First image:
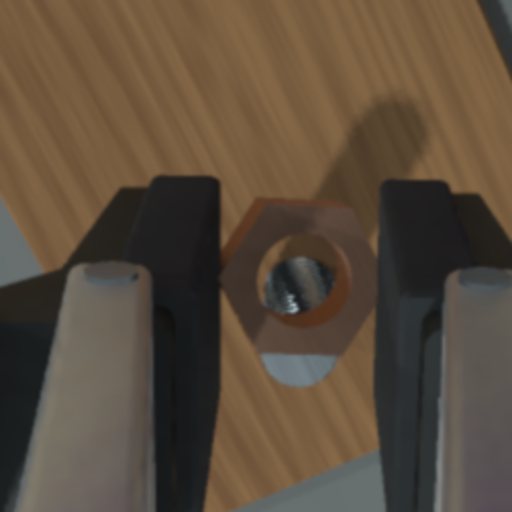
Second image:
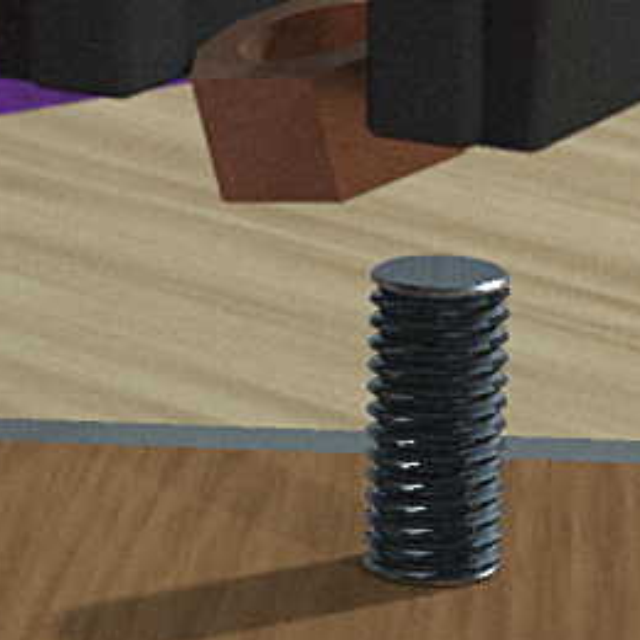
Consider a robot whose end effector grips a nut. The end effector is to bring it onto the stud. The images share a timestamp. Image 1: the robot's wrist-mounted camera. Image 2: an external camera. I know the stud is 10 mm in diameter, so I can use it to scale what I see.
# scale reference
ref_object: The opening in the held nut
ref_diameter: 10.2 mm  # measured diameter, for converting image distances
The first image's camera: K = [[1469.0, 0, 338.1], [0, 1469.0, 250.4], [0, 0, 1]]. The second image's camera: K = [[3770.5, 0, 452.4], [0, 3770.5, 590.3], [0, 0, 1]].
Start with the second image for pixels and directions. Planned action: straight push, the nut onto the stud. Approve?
Not yet. Tilt the nut's tail end 14.1 degrees right and 6.4 degrees farther from the camera, pivoting on its leading end. Move the nut 6.4 mm right and 13.6 mm farther from the camera. Then slide it straight on.
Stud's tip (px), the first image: (299, 352)
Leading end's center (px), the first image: (292, 269)
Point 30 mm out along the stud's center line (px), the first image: (297, 469)
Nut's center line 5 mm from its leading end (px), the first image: (299, 276)
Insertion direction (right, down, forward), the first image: [-0.02, -0.34, 0.94]
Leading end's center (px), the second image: (347, 155)
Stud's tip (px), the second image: (440, 270)
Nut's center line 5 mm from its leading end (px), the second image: (330, 82)
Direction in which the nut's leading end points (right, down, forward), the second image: [0.22, 0.88, 0.43]
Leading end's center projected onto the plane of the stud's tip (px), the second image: (344, 320)
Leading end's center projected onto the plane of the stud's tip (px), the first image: (293, 237)

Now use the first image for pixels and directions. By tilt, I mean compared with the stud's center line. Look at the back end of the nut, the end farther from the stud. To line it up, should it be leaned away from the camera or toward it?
Away

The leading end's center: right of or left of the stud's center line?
Left

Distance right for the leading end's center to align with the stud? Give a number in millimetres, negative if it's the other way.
1.0
